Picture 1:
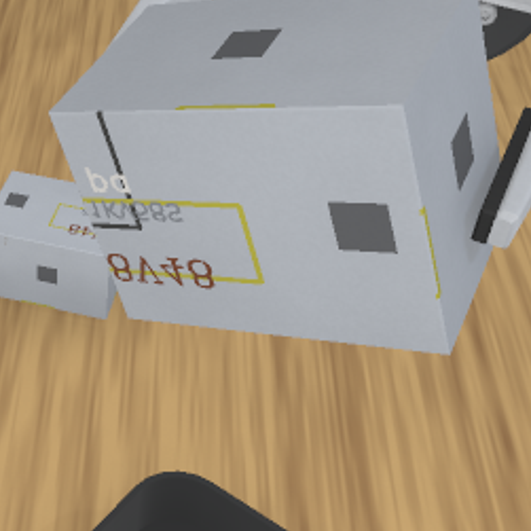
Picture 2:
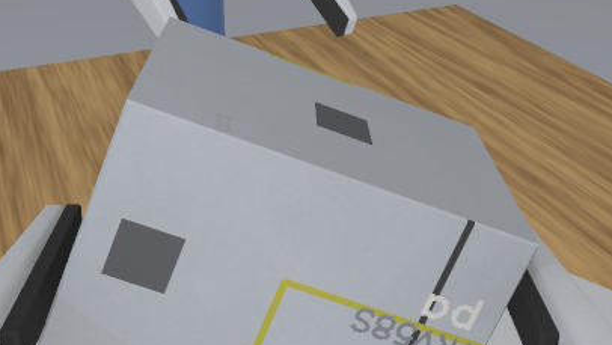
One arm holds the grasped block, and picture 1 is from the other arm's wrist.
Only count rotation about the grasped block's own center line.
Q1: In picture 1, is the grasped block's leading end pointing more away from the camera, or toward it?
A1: Toward
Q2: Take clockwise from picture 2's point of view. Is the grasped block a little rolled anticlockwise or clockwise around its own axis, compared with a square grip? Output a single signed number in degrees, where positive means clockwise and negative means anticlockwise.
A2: 20.6
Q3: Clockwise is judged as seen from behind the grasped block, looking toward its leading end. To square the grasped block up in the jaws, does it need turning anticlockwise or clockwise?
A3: Anticlockwise
